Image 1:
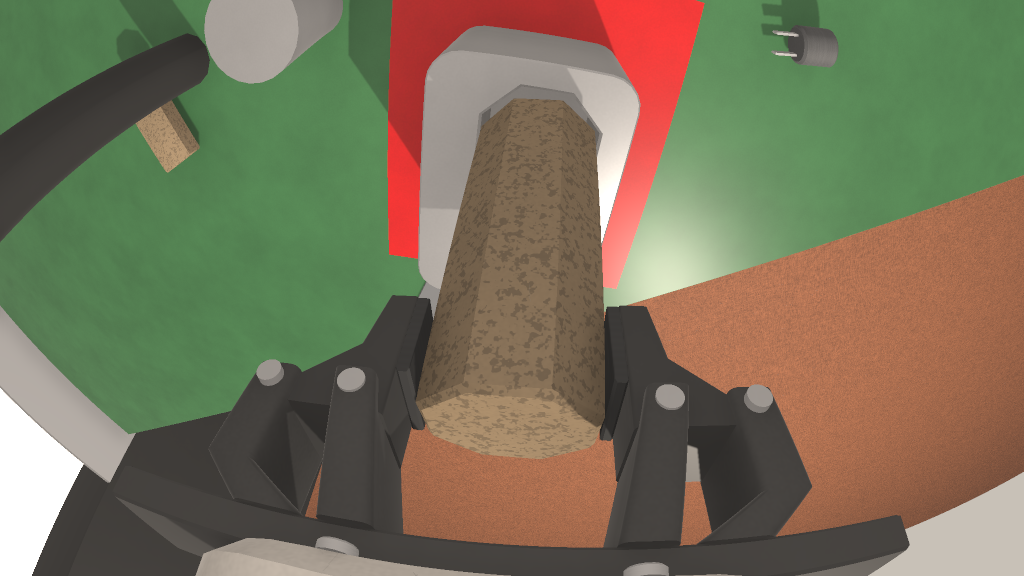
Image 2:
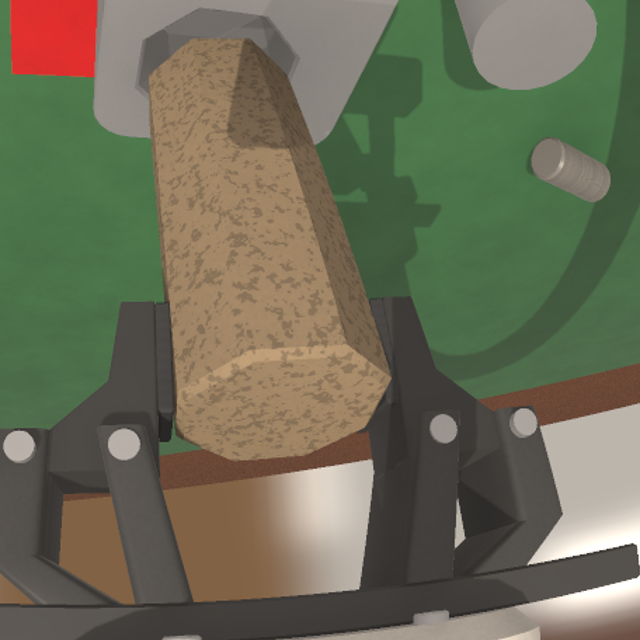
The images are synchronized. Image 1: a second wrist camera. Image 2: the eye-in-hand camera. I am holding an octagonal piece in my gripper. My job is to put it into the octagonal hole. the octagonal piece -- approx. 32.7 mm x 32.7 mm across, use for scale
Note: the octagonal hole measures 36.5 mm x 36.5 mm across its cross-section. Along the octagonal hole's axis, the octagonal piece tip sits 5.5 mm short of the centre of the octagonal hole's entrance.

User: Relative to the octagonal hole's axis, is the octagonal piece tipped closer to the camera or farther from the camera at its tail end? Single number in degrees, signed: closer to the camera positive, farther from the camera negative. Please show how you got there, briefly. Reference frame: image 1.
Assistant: Tip at [537, 144]
50 mm back along its center line: [525, 271]
If it were straight, that would be at [531, 236]
The difference has a component of 38.9 px farther from the camera
At about 3.74 px/mm, that's 38.9 / 3.74 = 10.4 mm
Its tail end leans asin(10.4 / 50) = 12° that way, so its tip points closer to the camera
Answer: -12
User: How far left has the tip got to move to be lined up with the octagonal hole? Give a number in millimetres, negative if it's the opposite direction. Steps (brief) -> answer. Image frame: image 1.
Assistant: Tip at [537, 144], octagonal hole at [537, 146]
Gap along the axis ≈ 5.5 mm
Pushed straight in, it lands at [538, 138]
Its miss has a component of 0.6 px right
Scale that way ≈ 3.23 px/mm
Offset = 0.6 / 3.23 = 0.2 mm
Answer: 0.2
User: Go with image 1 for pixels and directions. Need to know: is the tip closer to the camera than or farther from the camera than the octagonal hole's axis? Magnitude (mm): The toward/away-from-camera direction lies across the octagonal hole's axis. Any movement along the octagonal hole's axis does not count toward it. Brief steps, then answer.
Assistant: Image 1: tip at [537, 144], octagonal hole at [537, 146]
Image 2: tip at [216, 95], octagonal hole at [216, 71]
Let g be the gap along the axis, d the offset away from image 1's camera, and s the offset to the right in image 1
s ≈ 0.2 mm
In image 1 it looks -0.4 mm out along the axis: 0.39 g + 0.92 d = -0.4
In image 2 it looks 5.7 mm out along the axis: 0.68 g - 0.71 d - 0.15 s = 5.7
Solving: g = 5.5 mm, d = -2.8 mm
Answer: Closer, 2.8 mm
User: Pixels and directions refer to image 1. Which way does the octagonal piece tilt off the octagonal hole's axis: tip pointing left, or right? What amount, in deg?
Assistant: Right, 1°
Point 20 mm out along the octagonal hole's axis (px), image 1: [535, 173]
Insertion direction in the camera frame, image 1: [0.07, -0.65, 0.76]
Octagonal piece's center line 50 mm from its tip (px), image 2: [248, 239]
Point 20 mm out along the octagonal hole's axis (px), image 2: [224, 131]
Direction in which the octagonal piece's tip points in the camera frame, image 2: [-0.06, -0.80, 0.60]
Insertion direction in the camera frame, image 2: [-0.03, -0.91, 0.42]
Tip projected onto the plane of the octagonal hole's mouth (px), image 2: [214, 79]
